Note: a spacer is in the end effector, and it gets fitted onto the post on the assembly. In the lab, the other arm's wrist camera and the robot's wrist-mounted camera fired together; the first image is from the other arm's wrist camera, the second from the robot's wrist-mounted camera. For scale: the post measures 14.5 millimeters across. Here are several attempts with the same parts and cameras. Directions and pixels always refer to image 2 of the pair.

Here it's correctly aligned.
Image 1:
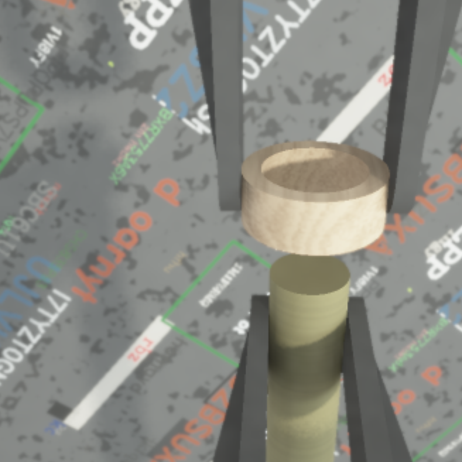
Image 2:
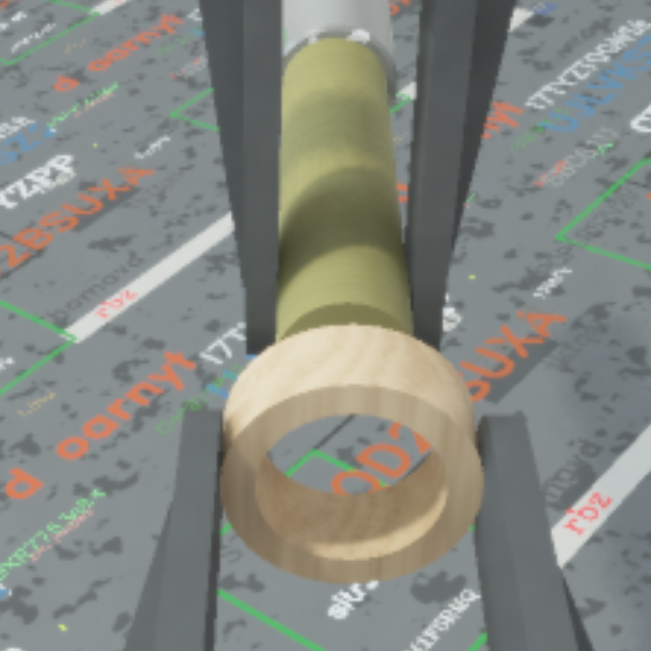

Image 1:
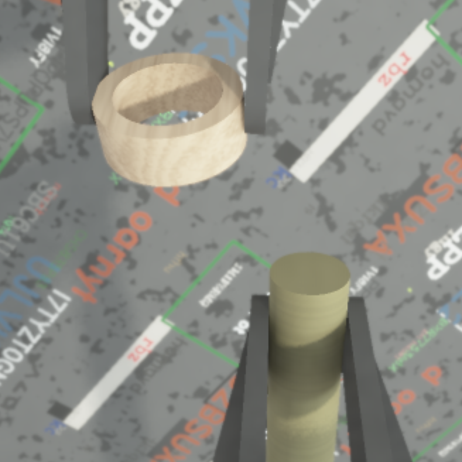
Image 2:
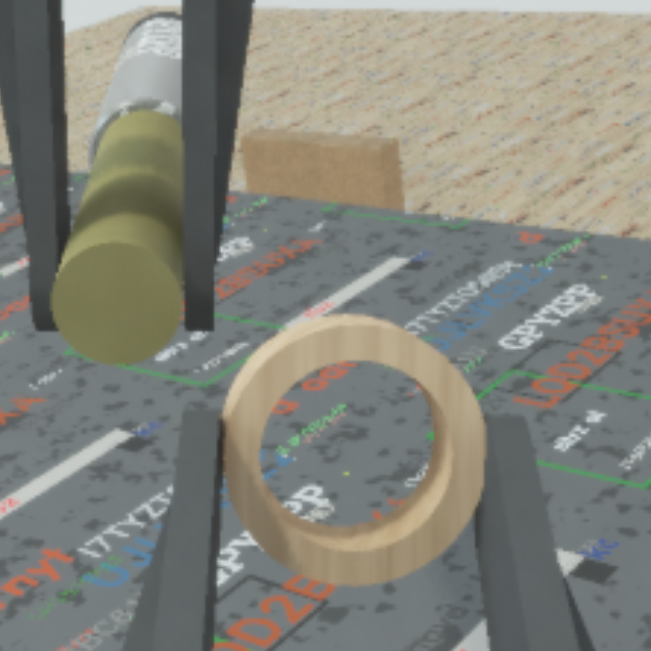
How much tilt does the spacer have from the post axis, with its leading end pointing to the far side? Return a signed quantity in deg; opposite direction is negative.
15

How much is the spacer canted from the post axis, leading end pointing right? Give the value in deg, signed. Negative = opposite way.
-2

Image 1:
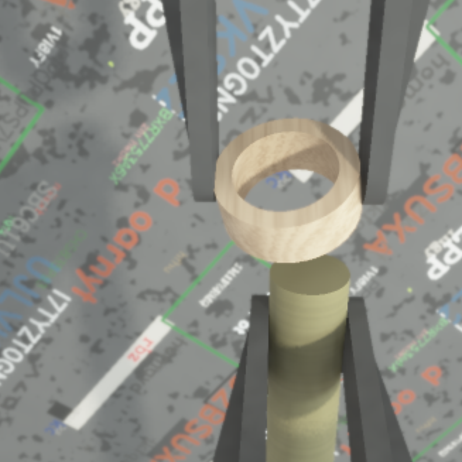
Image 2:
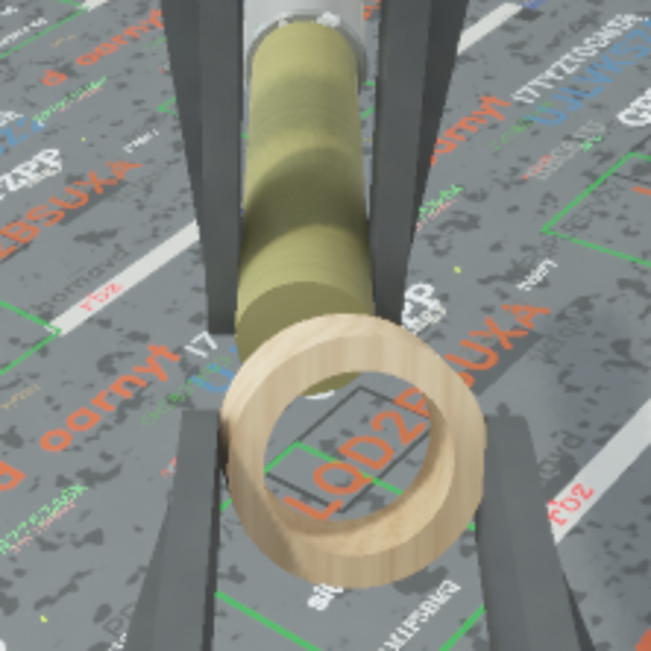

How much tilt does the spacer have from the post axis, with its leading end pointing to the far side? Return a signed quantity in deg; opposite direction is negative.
22

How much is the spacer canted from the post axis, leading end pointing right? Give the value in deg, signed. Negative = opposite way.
-9
